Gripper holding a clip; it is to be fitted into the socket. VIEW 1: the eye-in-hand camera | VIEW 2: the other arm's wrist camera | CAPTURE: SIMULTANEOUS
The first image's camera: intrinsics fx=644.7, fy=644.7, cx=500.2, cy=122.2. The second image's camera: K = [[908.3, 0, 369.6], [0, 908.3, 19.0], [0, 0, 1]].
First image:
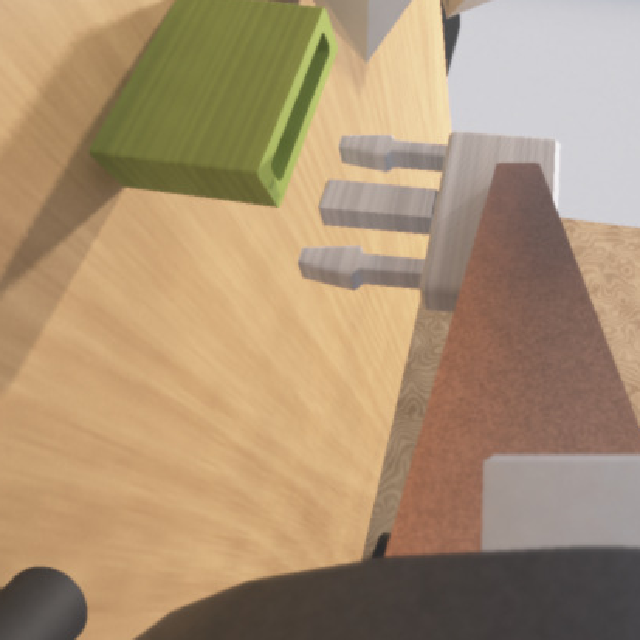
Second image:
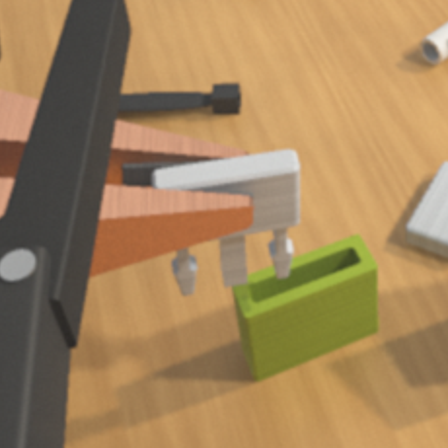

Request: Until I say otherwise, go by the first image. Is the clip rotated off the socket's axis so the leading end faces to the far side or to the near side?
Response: Near side

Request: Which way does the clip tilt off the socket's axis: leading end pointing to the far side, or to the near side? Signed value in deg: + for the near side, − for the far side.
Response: 2

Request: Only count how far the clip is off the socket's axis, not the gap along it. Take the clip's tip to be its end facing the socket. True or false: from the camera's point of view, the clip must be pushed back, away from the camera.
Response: True

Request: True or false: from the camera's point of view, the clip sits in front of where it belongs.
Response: True

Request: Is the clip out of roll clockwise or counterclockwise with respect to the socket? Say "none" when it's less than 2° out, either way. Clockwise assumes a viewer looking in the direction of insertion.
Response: Clockwise

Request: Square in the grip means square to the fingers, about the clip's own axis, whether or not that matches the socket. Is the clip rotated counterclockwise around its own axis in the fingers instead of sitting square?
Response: Yes

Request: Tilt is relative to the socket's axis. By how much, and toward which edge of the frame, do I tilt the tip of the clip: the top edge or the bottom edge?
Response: 2° toward the top edge

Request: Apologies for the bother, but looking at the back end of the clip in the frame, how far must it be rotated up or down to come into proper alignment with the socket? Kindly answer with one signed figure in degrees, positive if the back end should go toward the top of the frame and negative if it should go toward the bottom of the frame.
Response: -2°

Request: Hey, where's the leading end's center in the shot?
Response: x=324, y=201

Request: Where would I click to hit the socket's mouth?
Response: x=302, y=103

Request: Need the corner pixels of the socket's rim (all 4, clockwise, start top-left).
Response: x=323, y=29, x=330, y=50, x=280, y=184, x=269, y=166

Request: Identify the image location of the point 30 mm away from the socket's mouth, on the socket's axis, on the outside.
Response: x=438, y=119

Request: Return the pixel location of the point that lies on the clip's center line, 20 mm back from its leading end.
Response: x=424, y=211

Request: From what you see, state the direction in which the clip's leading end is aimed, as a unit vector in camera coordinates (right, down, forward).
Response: [-1.00, -0.09, 0.04]

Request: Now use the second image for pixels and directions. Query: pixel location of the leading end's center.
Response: x=234, y=278

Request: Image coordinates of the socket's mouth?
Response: x=304, y=274

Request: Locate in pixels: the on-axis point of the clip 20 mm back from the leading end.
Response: x=231, y=233

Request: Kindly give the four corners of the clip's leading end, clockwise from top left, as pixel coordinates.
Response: x=180, y=280, x=285, y=261, x=288, y=276, x=182, y=296

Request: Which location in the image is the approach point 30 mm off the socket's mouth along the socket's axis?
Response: x=299, y=208

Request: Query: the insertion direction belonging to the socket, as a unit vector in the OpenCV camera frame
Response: [0.01, 0.80, 0.59]

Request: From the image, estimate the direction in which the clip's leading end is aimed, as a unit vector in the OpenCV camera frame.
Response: [-0.04, 0.81, 0.59]

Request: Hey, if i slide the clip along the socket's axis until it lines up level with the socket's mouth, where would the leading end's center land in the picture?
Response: x=238, y=301

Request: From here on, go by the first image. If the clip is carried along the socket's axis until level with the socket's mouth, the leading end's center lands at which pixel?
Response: x=269, y=194
